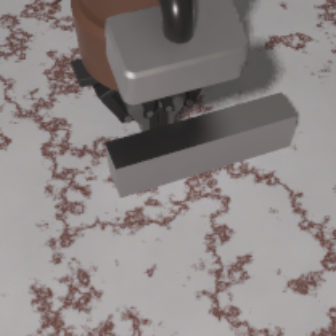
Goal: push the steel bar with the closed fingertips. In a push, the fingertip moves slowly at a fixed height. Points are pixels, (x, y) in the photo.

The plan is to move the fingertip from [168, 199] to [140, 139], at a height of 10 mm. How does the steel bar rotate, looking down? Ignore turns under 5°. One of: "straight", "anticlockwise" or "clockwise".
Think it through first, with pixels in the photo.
In the photo, it goes mostly up.
The center of mass is at [201, 144].
The push's line passes left of the center of mass.
Pushing up, left of the center of mass, turns it clockwise.
Answer: clockwise
